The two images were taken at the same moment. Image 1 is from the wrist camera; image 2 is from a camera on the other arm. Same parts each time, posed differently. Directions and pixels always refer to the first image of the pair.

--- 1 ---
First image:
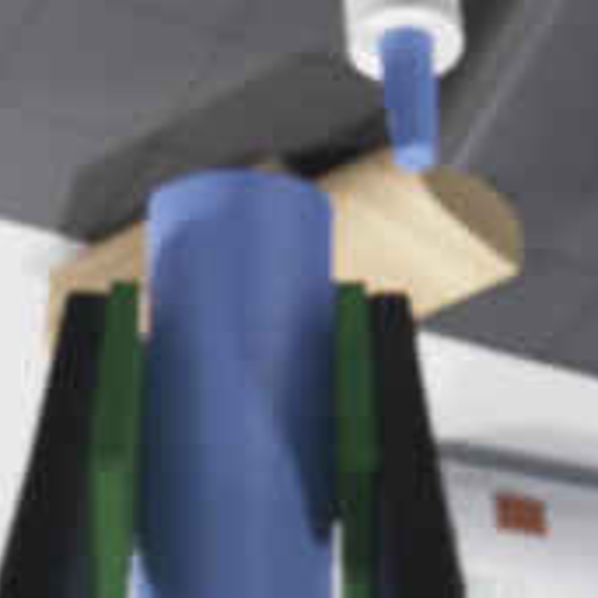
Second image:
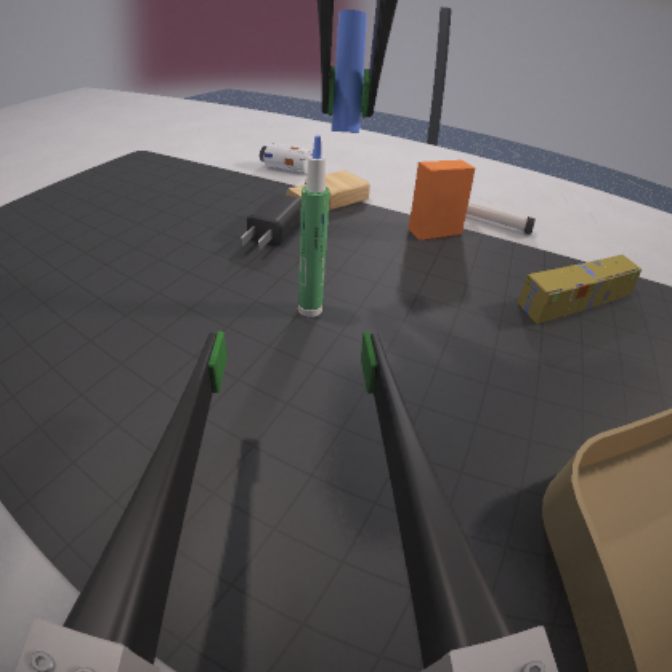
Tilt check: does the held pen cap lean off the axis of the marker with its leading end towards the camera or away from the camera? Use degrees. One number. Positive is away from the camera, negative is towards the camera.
-15
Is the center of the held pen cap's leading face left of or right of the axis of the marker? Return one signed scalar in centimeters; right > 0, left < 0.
-1.2
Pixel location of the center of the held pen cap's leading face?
(241, 203)

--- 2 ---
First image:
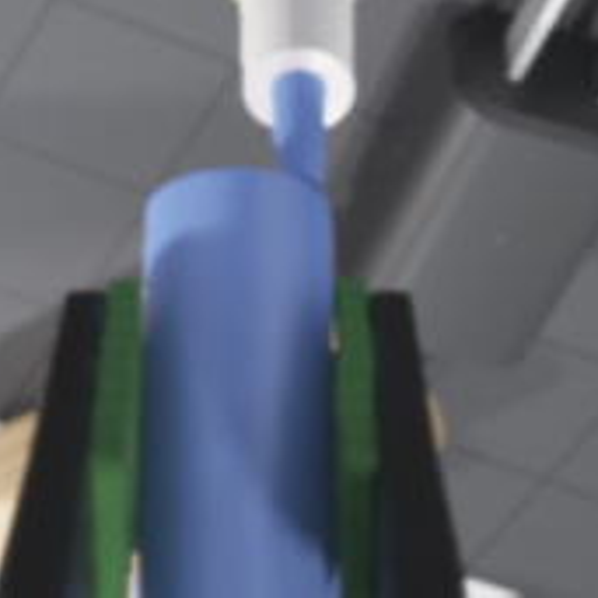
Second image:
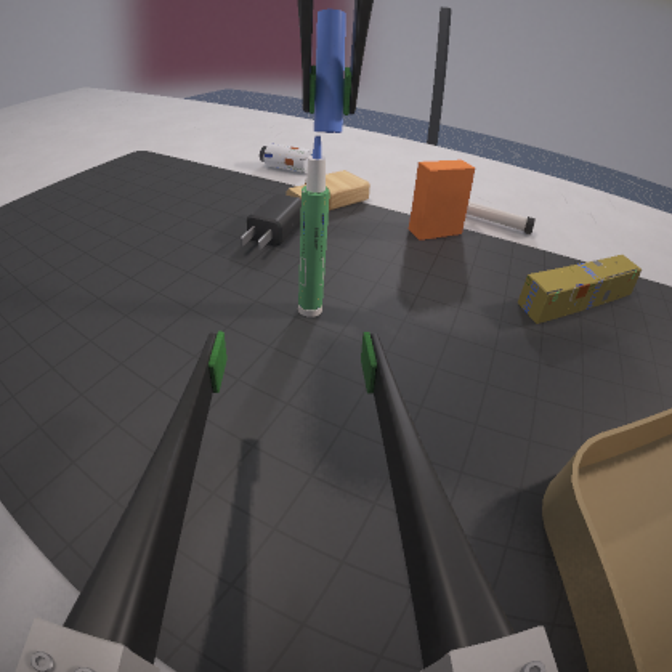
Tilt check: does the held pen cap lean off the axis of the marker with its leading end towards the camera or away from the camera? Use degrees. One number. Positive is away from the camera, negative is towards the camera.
-18
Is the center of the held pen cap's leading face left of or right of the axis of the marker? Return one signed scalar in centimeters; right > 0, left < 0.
-0.4
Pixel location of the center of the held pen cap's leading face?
(238, 208)

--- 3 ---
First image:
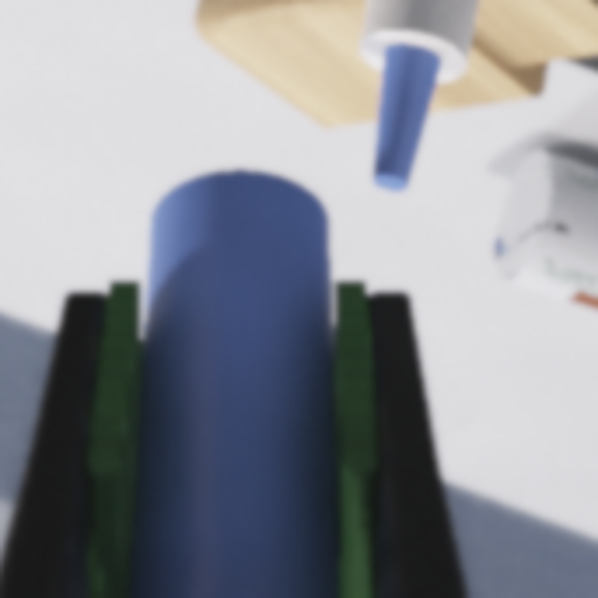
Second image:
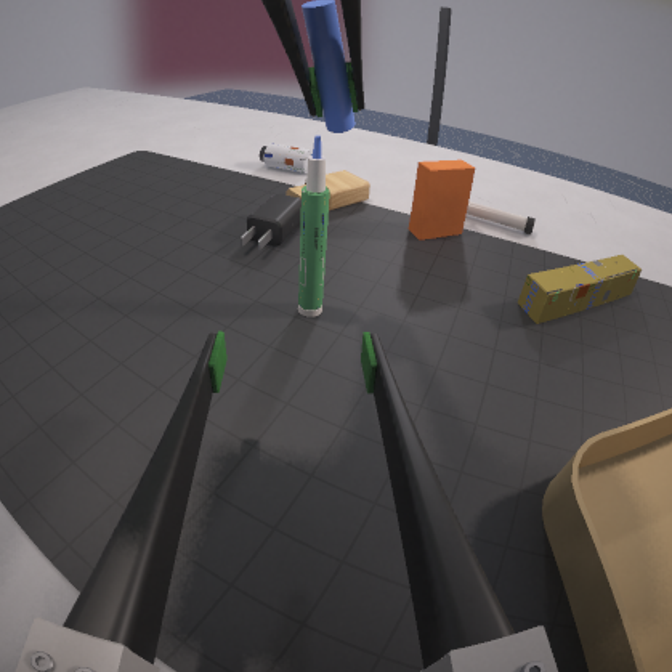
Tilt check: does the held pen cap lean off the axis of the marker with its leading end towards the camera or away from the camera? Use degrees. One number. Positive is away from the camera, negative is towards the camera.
16
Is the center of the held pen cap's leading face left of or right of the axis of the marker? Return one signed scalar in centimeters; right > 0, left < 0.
-1.0
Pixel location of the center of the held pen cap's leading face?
(240, 222)

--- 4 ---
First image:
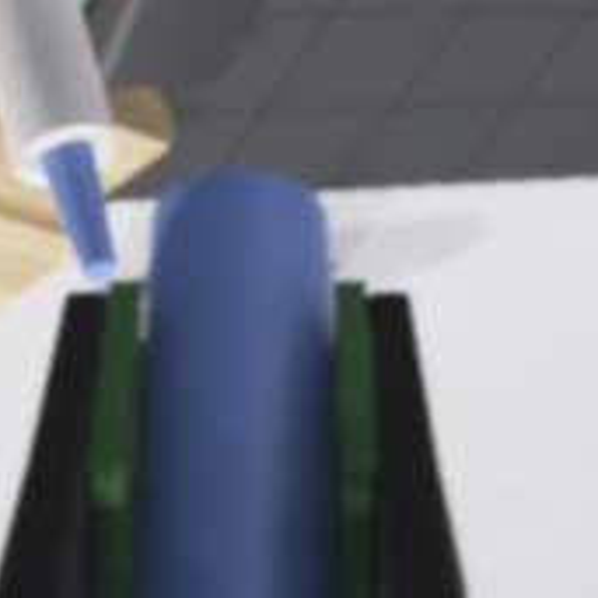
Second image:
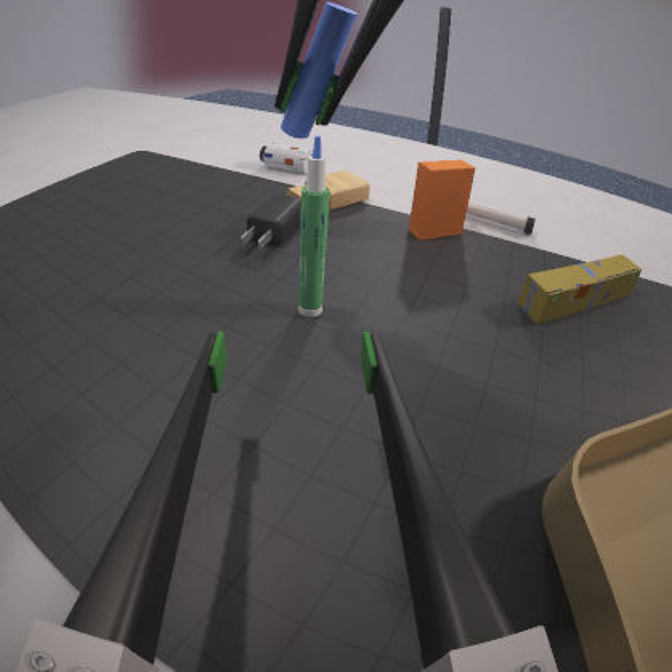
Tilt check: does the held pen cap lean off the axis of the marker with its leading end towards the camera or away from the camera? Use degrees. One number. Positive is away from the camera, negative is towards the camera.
11
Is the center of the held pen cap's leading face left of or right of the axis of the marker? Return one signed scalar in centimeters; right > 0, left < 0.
1.1
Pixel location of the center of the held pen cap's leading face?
(240, 222)

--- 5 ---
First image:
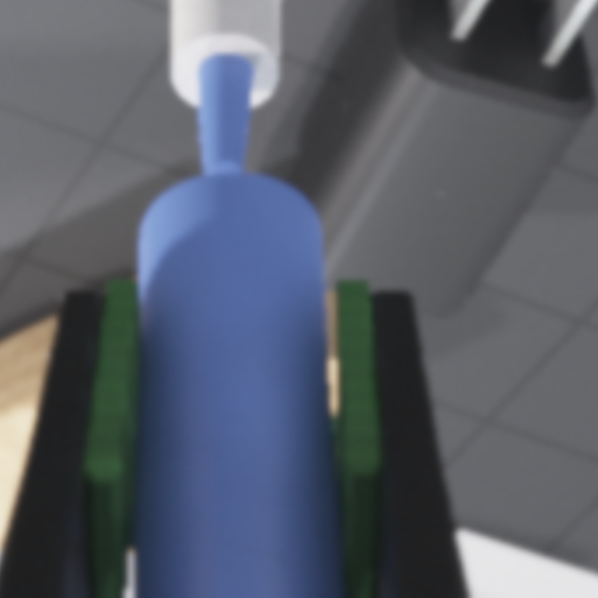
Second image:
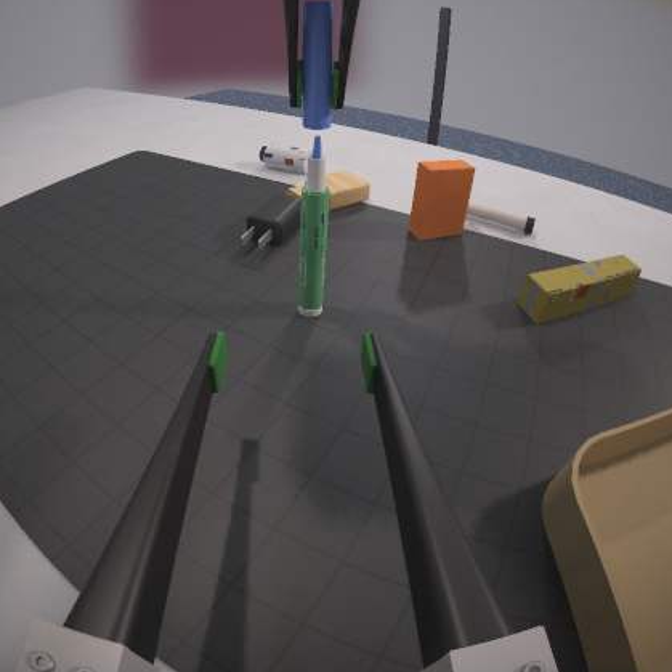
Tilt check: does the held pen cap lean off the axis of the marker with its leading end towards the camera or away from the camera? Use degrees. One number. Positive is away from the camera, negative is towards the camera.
1
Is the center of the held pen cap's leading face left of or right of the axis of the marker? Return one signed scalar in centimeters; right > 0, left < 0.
0.1
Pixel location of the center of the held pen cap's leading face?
(230, 233)
